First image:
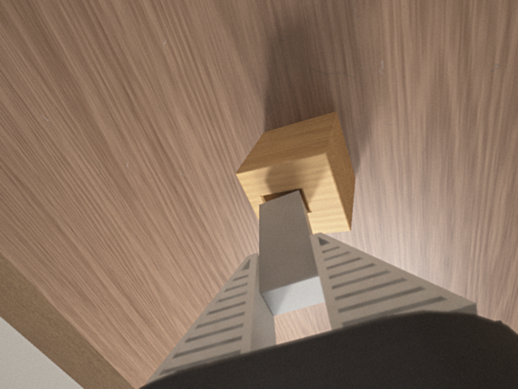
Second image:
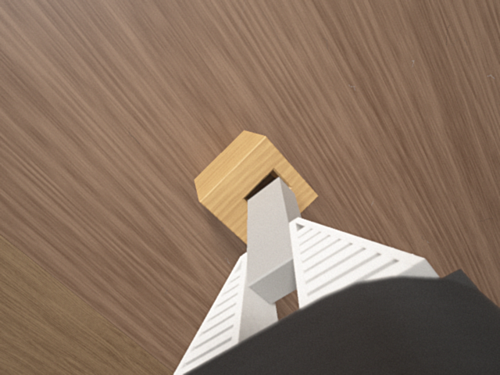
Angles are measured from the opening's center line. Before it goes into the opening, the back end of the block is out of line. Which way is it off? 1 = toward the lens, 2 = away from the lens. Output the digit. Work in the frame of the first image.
1
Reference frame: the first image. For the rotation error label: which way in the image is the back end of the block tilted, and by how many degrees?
Right, 14°
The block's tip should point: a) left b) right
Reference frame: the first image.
b
